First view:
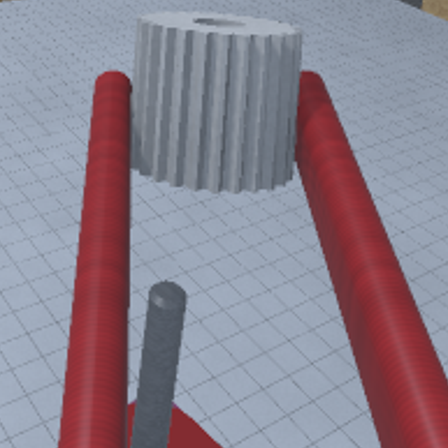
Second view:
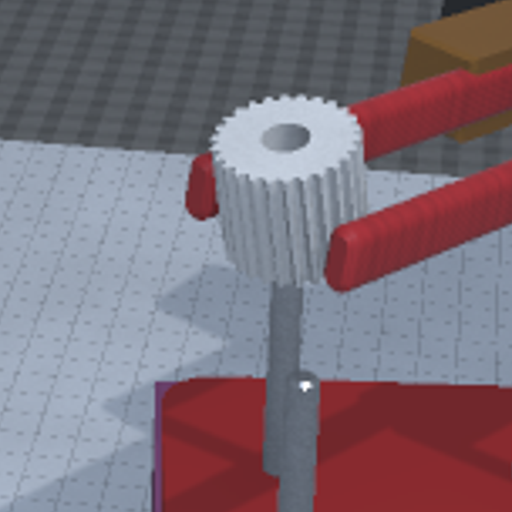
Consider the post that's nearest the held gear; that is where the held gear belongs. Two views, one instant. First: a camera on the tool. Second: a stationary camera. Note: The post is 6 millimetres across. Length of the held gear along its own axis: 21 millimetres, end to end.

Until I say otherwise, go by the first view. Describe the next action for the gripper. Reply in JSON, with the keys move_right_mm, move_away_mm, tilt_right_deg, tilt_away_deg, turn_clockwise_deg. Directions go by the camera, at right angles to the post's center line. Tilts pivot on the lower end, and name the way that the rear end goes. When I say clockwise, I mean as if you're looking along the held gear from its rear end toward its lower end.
{"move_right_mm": -3.6, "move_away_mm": 0.9, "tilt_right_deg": 4, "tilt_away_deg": -14, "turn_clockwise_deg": 0}
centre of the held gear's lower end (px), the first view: [209, 165]
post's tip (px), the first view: [168, 290]
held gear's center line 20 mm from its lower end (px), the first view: [218, 30]
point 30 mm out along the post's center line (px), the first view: [190, 118]
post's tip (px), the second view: [302, 375]
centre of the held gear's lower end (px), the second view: [297, 240]
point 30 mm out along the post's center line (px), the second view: [311, 213]
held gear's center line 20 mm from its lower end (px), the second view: [286, 143]
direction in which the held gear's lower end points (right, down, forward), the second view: [0.15, 0.85, 0.51]
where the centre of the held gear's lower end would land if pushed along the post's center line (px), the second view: [291, 366]
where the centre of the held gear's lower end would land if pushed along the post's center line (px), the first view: [191, 298]
